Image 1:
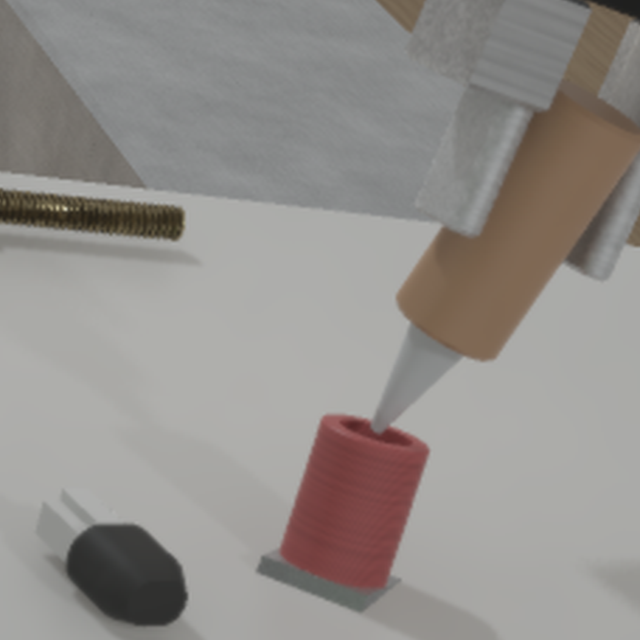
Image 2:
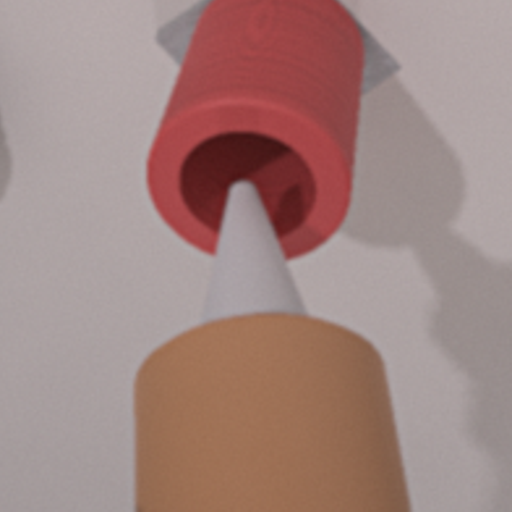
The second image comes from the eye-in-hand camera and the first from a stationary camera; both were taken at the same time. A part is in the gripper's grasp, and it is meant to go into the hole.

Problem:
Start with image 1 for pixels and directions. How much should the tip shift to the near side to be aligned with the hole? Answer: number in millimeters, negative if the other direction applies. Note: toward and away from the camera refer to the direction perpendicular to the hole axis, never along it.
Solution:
0
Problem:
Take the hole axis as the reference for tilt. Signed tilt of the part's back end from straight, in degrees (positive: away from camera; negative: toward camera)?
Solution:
-3°
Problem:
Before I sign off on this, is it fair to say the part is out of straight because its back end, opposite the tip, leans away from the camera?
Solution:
No
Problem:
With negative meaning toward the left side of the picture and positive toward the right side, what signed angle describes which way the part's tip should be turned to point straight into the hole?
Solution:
+16°
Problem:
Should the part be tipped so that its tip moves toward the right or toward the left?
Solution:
Its tip should move toward the right.
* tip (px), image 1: [375, 429]
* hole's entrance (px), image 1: [376, 432]
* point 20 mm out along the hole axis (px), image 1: [410, 326]
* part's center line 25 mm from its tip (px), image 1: [453, 314]
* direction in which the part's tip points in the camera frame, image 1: [-0.47, 0.81, 0.36]
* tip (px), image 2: [243, 190]
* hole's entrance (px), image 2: [247, 188]
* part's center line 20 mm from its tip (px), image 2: [258, 363]
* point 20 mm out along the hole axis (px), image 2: [214, 328]
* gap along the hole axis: 0 mm
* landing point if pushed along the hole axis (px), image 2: [243, 187]
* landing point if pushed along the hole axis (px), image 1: [374, 432]
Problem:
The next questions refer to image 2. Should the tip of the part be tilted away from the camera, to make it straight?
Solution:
Yes
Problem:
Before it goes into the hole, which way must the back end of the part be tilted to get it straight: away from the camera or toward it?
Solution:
The back end must be tilted 9° toward the camera.
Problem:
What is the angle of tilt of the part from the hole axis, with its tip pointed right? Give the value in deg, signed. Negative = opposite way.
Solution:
-13
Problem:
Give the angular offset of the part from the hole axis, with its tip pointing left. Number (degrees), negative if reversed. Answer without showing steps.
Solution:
13
